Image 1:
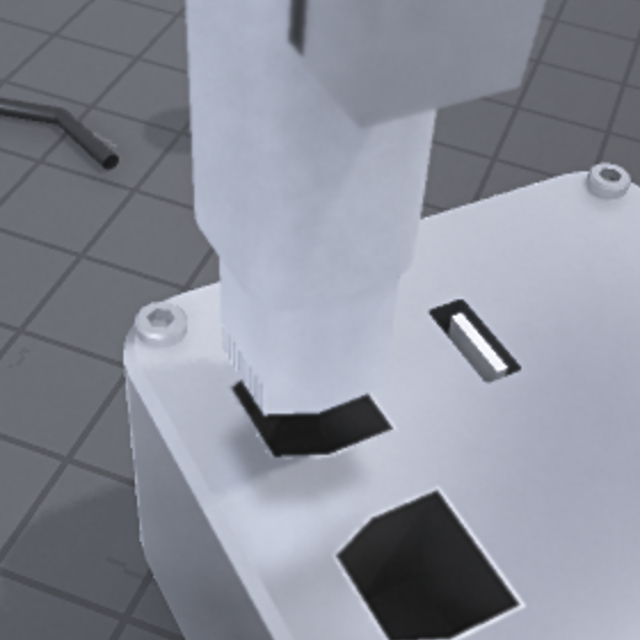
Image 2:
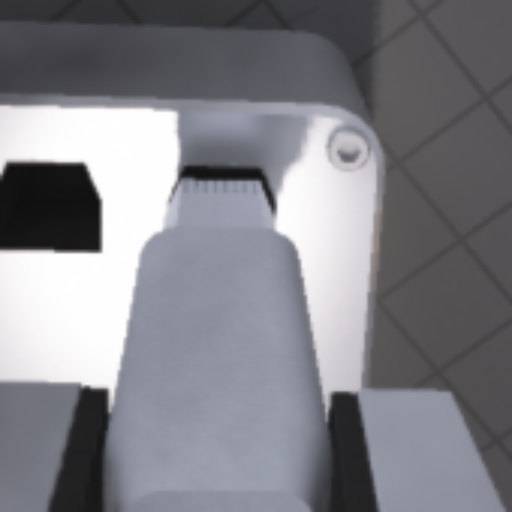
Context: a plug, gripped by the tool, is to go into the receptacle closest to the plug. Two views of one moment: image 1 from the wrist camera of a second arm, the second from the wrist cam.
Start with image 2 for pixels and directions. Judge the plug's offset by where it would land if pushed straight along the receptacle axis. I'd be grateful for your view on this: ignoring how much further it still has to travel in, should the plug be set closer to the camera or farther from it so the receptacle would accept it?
farther
